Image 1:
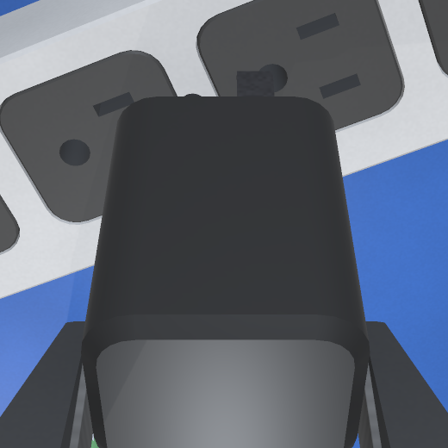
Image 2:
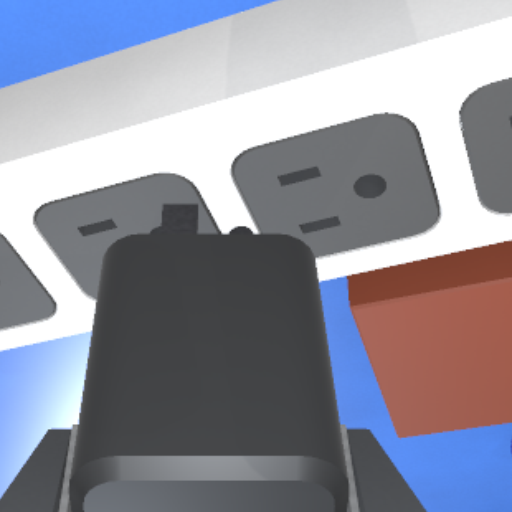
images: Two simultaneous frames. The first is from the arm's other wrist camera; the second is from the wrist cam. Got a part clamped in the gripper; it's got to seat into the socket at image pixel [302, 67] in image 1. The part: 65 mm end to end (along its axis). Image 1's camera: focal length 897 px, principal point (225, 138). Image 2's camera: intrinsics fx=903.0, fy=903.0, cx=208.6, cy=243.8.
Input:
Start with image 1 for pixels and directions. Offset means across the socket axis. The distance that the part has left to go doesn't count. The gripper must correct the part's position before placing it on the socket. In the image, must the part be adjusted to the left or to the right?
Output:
To the right
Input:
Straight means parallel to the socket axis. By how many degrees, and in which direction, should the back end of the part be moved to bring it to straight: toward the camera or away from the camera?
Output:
8°, toward the camera
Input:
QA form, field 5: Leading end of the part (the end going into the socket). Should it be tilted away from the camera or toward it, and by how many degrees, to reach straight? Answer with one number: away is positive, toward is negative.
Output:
8°
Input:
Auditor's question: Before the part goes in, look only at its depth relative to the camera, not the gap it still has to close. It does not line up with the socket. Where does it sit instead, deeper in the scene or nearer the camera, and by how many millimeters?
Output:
Deeper in the scene, 2.8 mm
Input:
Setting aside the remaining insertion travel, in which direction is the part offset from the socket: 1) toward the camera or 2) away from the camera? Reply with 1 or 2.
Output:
2
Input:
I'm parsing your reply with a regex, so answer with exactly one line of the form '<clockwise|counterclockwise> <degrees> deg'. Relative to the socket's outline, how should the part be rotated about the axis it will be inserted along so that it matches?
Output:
counterclockwise 21 deg
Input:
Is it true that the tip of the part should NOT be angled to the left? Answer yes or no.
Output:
no
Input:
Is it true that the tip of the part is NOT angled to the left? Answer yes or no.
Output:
yes
